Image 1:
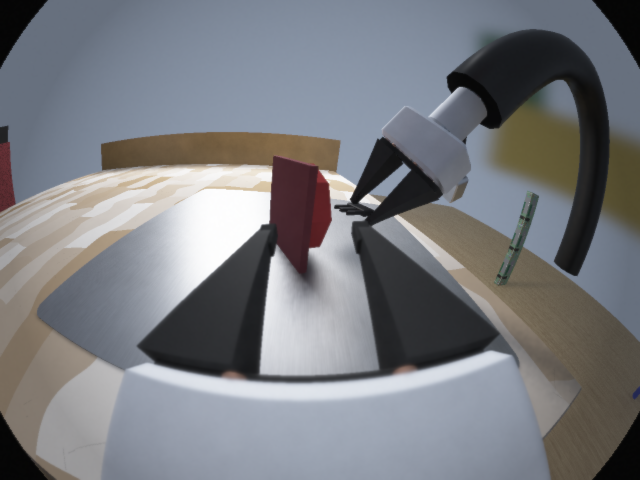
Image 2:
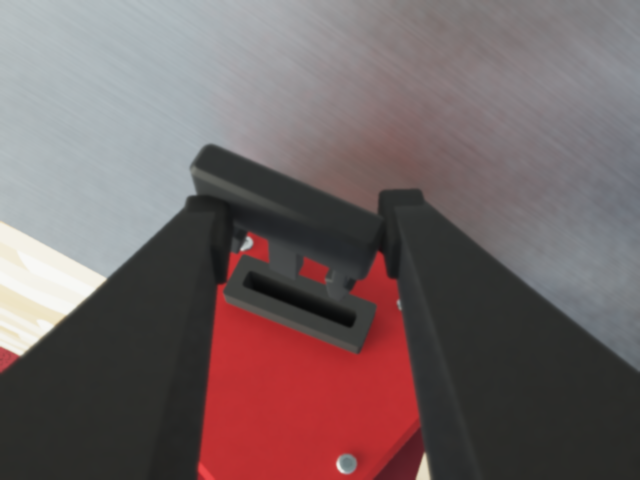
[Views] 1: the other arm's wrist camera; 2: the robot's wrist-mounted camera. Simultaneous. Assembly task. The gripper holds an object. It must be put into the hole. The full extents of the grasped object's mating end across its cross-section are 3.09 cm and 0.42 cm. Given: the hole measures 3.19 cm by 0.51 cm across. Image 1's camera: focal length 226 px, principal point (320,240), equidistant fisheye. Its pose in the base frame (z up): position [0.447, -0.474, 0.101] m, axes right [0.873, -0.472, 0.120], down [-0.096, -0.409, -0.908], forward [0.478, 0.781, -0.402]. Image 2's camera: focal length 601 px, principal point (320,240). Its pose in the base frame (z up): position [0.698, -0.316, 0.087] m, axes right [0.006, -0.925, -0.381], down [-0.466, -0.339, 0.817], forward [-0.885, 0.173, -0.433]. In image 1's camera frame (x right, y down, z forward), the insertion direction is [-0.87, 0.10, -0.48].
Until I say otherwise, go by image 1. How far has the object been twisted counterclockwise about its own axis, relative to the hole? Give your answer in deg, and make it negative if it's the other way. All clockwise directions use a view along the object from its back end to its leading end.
-3

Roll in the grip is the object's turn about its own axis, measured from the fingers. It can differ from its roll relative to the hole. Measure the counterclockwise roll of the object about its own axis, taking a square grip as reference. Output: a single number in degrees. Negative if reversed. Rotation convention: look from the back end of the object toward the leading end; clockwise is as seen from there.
-27

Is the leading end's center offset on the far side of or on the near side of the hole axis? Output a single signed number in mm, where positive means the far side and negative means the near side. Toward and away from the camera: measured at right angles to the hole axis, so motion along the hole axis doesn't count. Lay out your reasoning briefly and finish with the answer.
Image 1: leading end at (340,209), hole at (314,216)
Image 2: leading end at (286,267), hole at (299,298)
Let g be the gap along the axis, d the offset away from image 1's camera, and s the offset downward in image 1
s ≈ -5.2 mm
In image 1 it looks 28.0 mm out along the axis: 0.89 g - 0.46 d - 0.01 s = 28.0
In image 2 it looks 6.9 mm out along the axis: 0.38 g + 0.67 d + 0.64 s = 6.9
Solving: g = 30.4 mm, d = -2.0 mm
Final answer: -2.0

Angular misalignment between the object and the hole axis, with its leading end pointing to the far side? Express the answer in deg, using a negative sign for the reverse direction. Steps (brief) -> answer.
Leading end at (340,209)
30 mm back along its center line: (363,209)
If it were straight, that would be at (362,209)
The difference has a component of 1.1 px to the near side
At about 0.57 px/mm, that's 1.1 / 0.57 = 1.9 mm
Its back end leans asin(1.9 / 30) = 4° that way, so its leading end points to the far side
Final answer: 4

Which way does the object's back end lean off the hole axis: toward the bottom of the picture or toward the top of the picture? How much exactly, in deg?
0°

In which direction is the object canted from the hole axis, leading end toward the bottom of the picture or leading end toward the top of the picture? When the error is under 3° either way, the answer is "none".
none
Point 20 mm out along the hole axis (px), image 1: (331,215)
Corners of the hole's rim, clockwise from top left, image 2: (249,269), (358,311), (351,329), (241,285)
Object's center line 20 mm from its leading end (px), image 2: (286,226)
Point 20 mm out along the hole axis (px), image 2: (297,266)
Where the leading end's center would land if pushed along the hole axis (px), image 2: (291,317)
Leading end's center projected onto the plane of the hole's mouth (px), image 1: (314,210)
